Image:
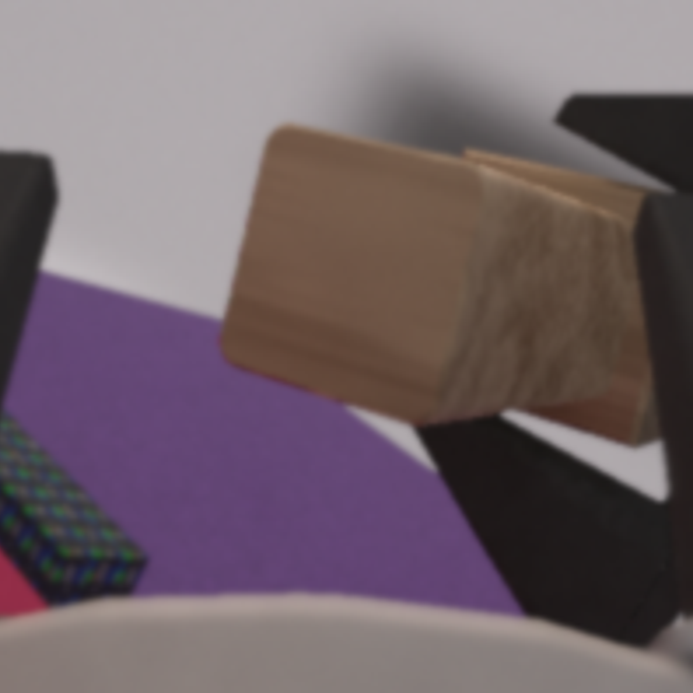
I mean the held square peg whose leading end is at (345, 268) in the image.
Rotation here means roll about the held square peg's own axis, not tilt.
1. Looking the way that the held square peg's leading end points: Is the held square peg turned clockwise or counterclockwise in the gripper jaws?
clockwise
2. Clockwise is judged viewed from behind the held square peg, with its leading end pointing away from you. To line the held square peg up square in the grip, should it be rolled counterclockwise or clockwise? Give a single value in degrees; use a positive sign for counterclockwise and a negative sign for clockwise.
17.2
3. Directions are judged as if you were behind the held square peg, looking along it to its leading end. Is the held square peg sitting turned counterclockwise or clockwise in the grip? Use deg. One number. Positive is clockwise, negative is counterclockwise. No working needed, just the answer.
17.2
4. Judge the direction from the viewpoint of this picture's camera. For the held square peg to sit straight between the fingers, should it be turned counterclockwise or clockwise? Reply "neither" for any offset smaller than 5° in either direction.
clockwise
